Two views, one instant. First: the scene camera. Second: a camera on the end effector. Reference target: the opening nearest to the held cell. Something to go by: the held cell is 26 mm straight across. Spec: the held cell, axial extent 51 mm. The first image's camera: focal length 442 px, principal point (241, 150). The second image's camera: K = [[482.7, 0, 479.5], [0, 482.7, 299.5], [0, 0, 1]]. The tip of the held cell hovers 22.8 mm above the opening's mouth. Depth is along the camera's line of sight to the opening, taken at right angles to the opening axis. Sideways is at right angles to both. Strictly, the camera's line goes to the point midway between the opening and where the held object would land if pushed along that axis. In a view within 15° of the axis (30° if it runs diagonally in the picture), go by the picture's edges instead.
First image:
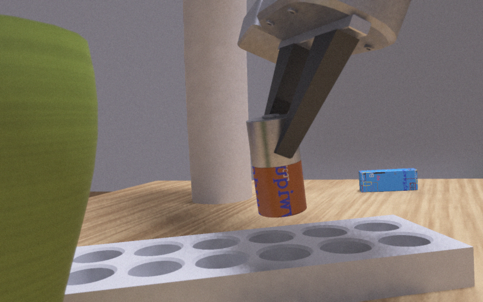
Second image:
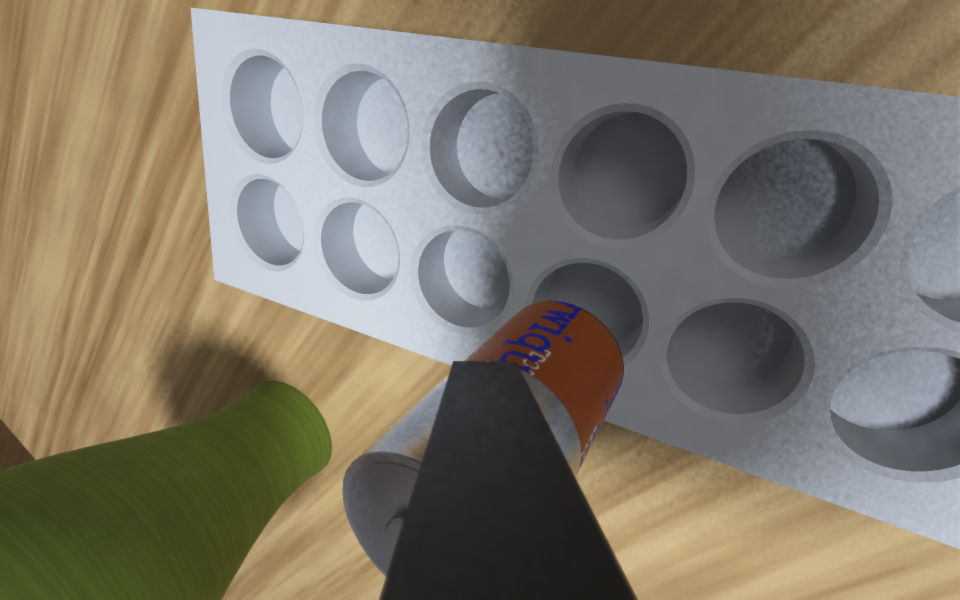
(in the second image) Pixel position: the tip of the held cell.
(560, 358)
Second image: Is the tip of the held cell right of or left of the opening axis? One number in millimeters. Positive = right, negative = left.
0
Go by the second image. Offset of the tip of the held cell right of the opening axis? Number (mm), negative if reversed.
0
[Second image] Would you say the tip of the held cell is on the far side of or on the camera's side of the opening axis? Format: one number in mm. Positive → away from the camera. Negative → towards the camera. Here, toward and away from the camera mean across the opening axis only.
0
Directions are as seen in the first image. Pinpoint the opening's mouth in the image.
(284, 252)
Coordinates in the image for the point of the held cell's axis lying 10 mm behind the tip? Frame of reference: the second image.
(542, 382)
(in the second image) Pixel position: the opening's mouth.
(583, 318)
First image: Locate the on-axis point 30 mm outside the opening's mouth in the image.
(281, 196)
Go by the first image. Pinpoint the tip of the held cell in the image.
(282, 210)
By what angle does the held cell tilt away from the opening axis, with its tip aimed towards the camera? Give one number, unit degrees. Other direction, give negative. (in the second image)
6
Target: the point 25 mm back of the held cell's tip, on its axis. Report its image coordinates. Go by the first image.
(276, 164)
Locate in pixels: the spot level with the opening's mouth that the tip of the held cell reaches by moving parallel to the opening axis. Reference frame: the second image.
(584, 319)
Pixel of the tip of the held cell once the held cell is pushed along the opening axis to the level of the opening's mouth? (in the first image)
(285, 252)
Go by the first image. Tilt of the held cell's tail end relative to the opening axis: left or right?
Left
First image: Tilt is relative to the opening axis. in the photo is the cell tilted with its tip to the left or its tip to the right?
right
